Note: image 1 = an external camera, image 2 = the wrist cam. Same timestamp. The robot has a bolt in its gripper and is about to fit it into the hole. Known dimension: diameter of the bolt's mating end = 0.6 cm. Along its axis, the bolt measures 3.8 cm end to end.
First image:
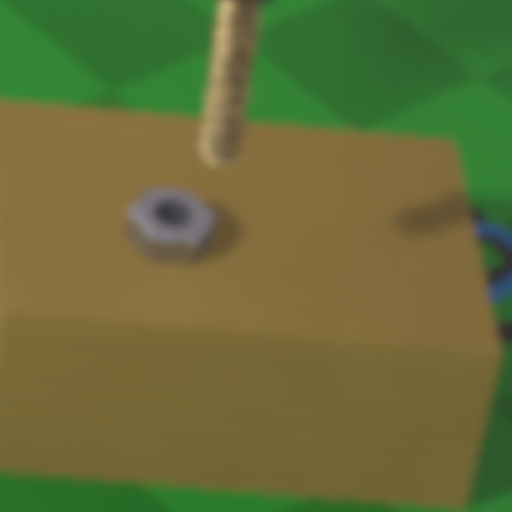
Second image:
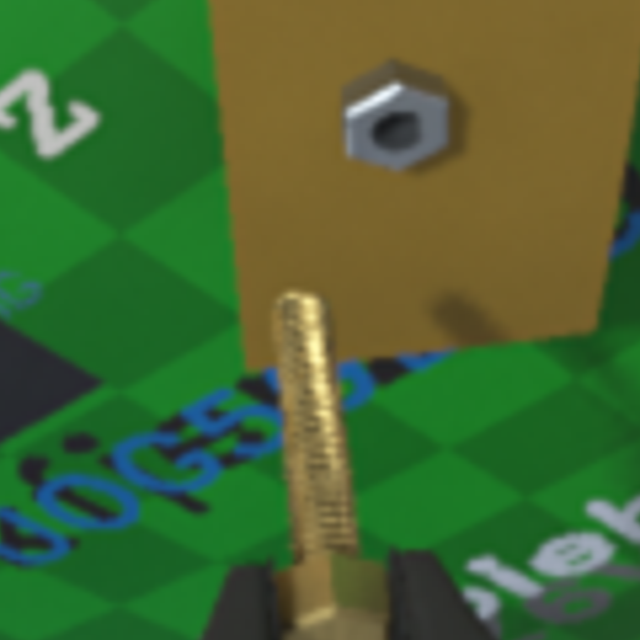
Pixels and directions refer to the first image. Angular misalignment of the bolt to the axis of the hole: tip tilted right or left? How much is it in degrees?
Right, 2°
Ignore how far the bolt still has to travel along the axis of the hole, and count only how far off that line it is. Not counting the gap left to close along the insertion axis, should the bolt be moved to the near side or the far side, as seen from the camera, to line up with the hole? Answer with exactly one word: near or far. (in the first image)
far
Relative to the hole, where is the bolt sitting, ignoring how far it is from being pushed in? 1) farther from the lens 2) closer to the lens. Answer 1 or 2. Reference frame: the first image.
2
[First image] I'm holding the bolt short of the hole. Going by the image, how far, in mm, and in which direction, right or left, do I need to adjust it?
5.0 mm, left
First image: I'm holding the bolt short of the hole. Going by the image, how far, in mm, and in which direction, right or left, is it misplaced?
5.0 mm, right
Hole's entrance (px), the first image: (173, 213)
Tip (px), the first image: (220, 152)
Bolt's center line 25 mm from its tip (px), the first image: (239, 12)
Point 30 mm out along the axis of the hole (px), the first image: (204, 50)
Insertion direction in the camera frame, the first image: [-0.13, 0.90, 0.42]
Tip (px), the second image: (301, 308)
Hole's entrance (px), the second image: (398, 131)
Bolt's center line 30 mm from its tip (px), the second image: (326, 558)
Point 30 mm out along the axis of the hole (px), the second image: (442, 341)
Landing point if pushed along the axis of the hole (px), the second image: (283, 158)
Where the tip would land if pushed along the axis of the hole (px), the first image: (196, 272)
